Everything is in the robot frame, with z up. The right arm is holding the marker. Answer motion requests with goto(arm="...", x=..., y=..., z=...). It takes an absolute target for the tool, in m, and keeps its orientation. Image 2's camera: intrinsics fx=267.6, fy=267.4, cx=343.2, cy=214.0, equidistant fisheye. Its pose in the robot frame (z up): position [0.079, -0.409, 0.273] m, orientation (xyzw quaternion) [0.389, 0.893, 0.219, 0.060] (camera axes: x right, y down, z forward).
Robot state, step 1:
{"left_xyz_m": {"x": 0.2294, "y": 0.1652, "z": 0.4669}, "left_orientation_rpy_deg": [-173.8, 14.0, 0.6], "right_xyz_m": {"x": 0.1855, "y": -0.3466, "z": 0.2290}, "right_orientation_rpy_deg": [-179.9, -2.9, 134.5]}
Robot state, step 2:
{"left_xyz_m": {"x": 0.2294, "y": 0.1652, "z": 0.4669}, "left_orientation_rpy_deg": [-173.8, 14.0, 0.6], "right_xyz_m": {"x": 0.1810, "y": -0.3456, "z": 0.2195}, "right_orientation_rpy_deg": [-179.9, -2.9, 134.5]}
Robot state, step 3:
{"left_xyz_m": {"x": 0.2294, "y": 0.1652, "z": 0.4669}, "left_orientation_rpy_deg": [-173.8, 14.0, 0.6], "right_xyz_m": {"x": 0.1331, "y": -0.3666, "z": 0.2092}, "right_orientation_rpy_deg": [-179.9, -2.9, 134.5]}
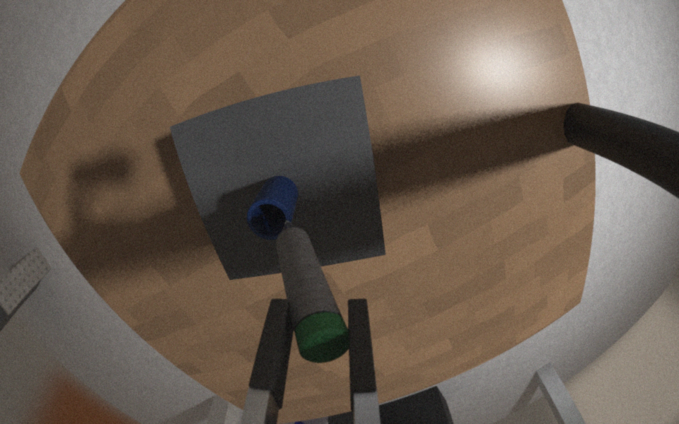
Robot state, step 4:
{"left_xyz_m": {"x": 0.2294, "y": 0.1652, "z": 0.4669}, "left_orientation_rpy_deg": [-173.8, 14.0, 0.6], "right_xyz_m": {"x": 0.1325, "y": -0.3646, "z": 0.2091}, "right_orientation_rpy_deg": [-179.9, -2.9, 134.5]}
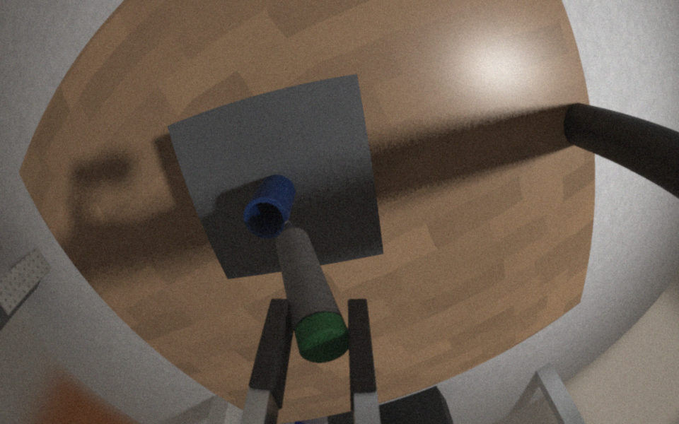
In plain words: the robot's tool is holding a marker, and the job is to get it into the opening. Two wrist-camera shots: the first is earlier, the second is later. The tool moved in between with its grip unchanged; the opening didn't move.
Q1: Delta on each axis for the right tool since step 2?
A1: {"x": -0.0485, "y": -0.0190, "z": -0.0104}
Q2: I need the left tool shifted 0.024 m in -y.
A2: goto(arm="left", x=0.2294, y=0.1412, z=0.4669)
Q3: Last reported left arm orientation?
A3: [-173.8, 14.0, 0.6]
